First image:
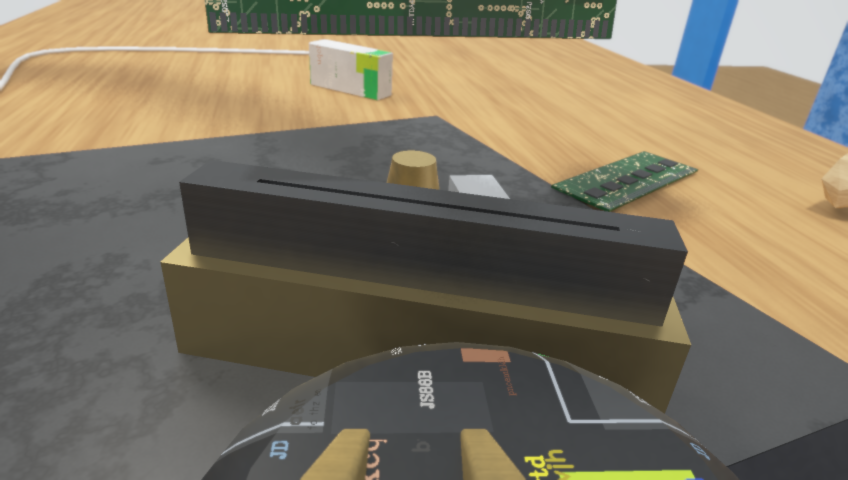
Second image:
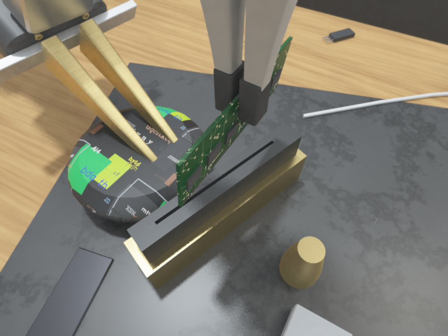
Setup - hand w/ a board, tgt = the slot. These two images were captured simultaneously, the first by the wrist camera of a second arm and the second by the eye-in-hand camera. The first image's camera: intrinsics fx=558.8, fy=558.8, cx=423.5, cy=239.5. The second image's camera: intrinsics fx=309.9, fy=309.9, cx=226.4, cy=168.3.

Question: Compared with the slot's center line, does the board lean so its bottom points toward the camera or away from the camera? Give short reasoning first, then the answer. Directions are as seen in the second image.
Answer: Bottom at (234, 138)
10 mm back along its center line: (236, 125)
If it were straight, that would be at (234, 125)
The difference has a component of 0.7 px toward the camera
At about 1.64 px/mm, that's 0.7 / 1.64 = 0.4 mm
Its top leans asin(0.4 / 10) = 2° that way, so its bottom points away from the camera
So: away

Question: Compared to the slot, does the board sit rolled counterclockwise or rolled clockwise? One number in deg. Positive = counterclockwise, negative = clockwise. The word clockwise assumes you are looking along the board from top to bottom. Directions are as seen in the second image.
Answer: 18

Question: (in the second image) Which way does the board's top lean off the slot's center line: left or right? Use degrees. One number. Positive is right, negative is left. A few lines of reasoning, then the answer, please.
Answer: Bottom at (234, 138)
10 mm back along its center line: (236, 125)
If it were straight, that would be at (234, 125)
The difference has a component of 2.3 px right
At about 2.18 px/mm, that's 2.3 / 2.18 = 1.1 mm
Its top leans asin(1.1 / 10) = 6° that way, so its bottom points left
So: 6

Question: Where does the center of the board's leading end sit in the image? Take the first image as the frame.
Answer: (420, 36)

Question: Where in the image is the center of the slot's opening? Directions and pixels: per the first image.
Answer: (431, 203)

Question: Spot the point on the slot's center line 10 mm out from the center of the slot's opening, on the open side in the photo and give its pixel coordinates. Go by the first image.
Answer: (434, 164)

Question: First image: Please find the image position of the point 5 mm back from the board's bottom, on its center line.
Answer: (420, 11)

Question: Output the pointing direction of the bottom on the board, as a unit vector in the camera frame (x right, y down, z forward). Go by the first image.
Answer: [-0.02, 0.92, 0.40]

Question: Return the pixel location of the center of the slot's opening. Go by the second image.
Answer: (219, 178)

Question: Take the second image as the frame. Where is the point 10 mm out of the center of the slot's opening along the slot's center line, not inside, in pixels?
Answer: (218, 169)

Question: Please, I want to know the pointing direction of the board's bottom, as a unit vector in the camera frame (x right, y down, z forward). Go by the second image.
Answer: [-0.11, 0.52, 0.85]

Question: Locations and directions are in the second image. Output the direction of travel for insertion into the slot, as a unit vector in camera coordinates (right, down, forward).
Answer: [0.00, 0.56, 0.83]

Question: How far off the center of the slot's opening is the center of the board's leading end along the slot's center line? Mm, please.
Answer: 36.9 mm

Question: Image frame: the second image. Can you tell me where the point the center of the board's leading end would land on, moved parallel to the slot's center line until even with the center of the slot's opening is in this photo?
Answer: (233, 179)

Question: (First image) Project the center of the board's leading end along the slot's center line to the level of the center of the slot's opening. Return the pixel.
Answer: (411, 191)

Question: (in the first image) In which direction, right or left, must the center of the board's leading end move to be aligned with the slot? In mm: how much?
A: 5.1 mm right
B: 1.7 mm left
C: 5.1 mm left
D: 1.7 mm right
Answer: A
